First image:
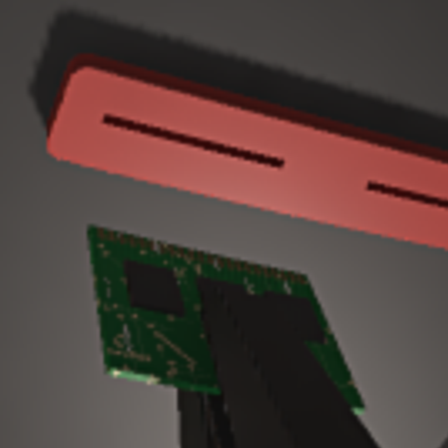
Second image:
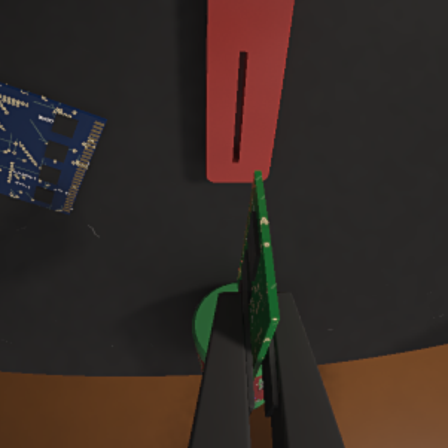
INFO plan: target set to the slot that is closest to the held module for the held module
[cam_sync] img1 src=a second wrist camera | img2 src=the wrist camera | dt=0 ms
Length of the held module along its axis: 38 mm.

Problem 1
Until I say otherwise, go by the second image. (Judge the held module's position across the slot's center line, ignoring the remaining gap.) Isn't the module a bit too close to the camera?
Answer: No

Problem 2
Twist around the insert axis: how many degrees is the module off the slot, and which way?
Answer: 2°, clockwise

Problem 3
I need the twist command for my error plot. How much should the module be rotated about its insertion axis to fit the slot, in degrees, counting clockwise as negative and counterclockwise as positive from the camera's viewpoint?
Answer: 2°

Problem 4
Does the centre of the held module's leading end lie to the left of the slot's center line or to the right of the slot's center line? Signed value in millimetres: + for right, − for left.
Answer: -2.0

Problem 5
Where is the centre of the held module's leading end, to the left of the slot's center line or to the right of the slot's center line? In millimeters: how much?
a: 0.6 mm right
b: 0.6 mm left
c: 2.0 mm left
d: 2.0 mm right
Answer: c
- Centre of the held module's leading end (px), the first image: (201, 254)
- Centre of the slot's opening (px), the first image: (196, 142)
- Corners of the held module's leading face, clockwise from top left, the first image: (91, 223), (304, 273), (300, 279), (88, 230)
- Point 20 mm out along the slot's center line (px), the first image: (211, 188)
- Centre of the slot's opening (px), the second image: (239, 112)
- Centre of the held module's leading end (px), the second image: (247, 233)
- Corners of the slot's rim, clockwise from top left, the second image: (239, 51), (248, 51), (239, 163), (232, 163)
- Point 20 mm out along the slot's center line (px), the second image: (244, 149)
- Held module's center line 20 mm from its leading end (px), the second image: (252, 296)
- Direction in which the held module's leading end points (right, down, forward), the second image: [-0.03, -0.77, 0.64]
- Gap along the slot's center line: 46.7 mm
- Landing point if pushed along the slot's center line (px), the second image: (235, 129)
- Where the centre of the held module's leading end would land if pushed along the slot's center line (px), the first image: (169, 132)

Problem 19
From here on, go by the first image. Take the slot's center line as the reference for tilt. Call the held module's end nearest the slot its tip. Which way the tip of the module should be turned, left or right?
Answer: It should be turned to the right.
